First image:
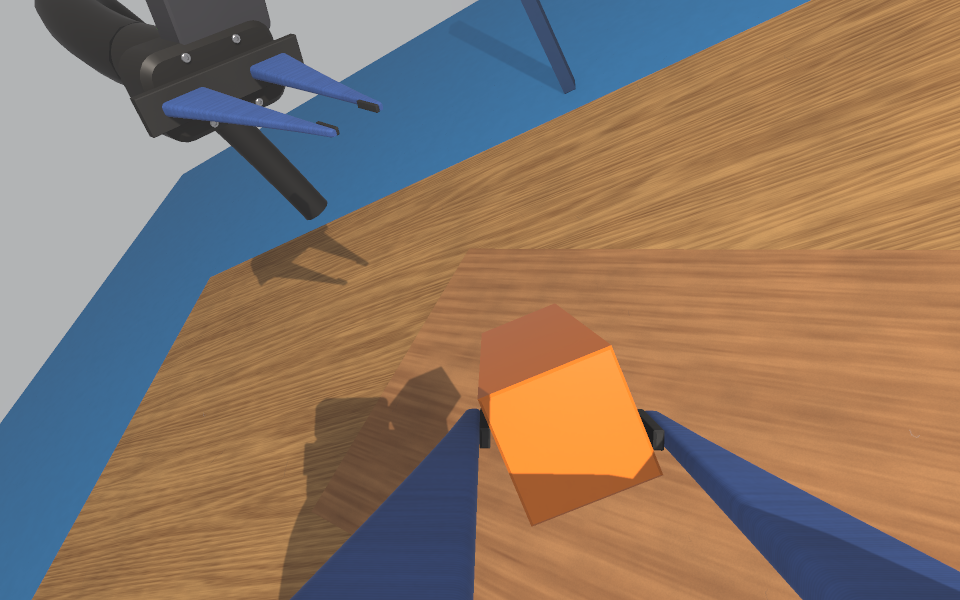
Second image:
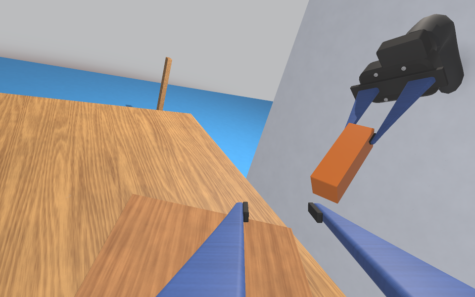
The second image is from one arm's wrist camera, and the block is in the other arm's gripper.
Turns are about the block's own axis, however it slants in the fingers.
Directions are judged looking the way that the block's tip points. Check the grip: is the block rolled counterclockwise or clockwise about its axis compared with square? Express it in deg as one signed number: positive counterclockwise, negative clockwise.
23
